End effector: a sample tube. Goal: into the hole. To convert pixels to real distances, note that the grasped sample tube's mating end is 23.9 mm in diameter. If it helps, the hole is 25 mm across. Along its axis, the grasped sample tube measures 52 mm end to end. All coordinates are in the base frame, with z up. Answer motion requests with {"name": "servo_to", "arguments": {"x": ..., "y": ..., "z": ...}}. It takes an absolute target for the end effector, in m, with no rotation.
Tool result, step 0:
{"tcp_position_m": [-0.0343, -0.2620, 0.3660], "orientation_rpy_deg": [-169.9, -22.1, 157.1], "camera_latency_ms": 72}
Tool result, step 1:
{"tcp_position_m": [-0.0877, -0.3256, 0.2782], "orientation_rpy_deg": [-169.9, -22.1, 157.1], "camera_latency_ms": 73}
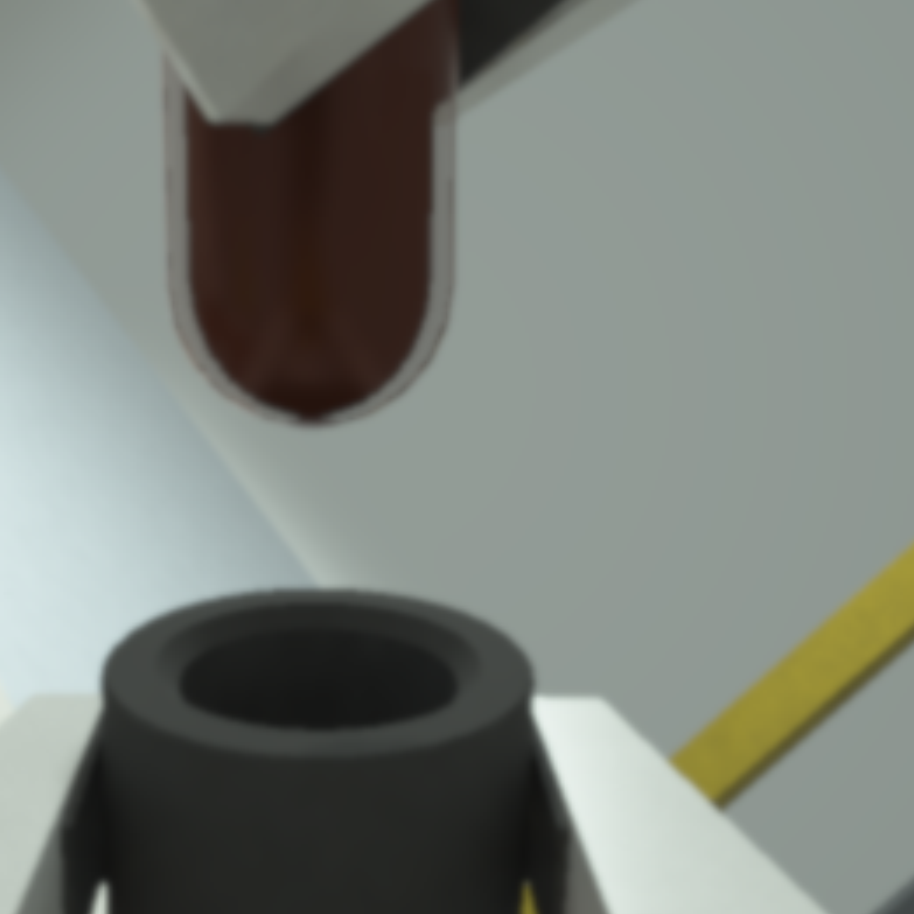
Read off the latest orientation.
[-169.9, -22.1, 157.1]
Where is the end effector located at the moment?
[-0.0877, -0.3256, 0.2782]
